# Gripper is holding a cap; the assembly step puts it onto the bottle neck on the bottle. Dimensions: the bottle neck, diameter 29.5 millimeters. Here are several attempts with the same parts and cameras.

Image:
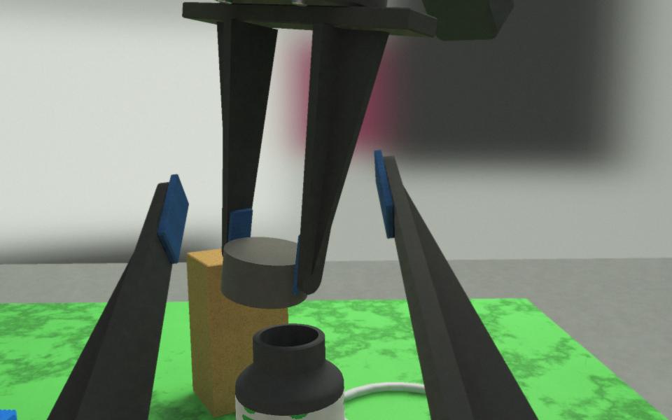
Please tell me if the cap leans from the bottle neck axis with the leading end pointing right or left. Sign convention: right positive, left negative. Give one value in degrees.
-7
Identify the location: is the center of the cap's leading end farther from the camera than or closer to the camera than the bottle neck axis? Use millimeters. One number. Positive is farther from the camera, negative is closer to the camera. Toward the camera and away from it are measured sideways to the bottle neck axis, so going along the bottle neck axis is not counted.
-2.9
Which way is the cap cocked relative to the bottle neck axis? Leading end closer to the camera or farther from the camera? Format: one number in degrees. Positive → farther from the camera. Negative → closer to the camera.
+7
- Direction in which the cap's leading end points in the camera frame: [-0.12, 0.97, 0.23]

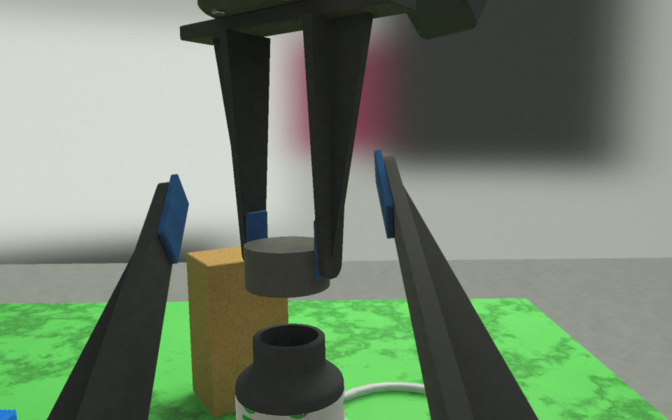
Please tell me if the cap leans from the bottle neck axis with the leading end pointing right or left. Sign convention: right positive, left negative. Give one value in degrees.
0
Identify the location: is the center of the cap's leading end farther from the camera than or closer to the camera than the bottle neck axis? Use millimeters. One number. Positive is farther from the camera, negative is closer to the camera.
0.0
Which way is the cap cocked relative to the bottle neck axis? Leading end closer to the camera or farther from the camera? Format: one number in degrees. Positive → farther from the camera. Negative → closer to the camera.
0
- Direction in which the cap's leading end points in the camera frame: [0.01, 0.99, 0.13]

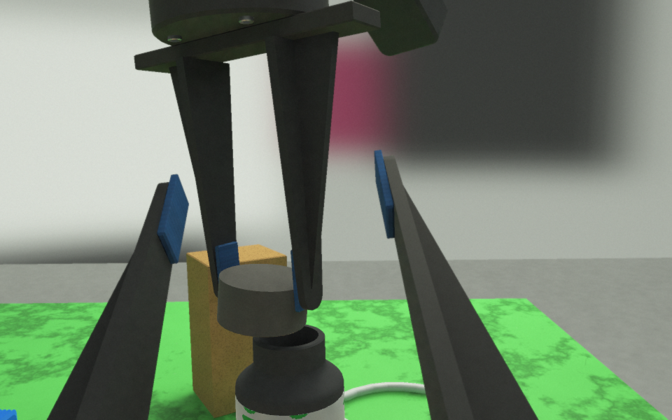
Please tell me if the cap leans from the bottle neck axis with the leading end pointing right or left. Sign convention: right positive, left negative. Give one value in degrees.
-5
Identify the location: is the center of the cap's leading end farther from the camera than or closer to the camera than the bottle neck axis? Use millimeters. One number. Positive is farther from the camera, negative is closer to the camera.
-10.2
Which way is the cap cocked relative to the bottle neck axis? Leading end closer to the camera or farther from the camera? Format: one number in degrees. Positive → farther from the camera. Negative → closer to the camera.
+3
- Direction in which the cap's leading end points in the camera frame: [-0.08, 0.98, 0.18]
